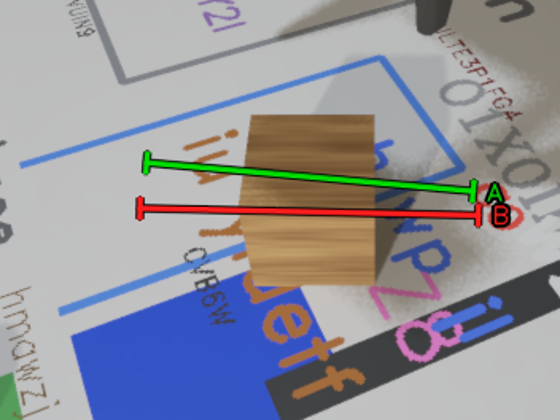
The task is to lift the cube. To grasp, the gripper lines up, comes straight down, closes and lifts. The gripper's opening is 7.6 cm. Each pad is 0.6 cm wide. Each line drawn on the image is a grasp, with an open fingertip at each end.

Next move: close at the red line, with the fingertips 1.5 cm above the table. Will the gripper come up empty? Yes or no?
No
